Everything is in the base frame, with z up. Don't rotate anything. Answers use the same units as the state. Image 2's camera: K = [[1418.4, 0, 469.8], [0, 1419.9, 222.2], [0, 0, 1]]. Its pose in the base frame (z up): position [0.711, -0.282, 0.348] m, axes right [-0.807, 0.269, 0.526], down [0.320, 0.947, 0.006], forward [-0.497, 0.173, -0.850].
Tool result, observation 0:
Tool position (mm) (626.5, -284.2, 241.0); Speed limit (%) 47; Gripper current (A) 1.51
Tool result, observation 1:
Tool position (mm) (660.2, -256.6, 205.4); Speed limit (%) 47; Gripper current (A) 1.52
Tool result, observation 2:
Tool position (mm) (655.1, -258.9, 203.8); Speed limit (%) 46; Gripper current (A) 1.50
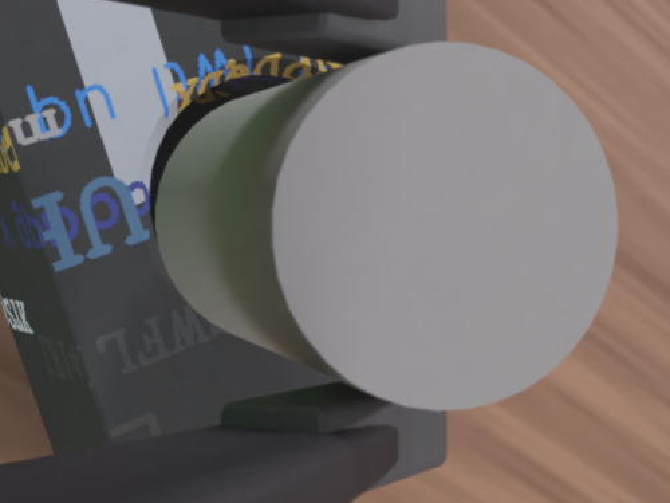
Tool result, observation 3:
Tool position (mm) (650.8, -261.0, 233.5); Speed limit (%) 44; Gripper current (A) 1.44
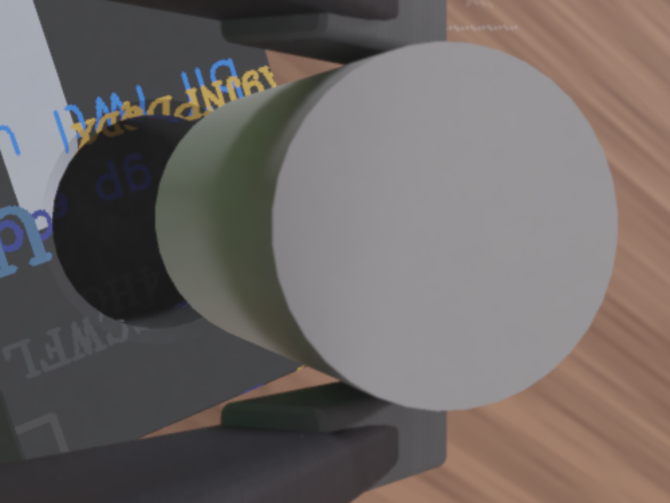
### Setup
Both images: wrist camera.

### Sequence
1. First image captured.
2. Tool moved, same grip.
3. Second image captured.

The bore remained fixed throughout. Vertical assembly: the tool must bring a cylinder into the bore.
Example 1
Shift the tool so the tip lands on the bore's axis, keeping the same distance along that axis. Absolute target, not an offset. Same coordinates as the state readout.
(650.0, -260.0, 233.5)
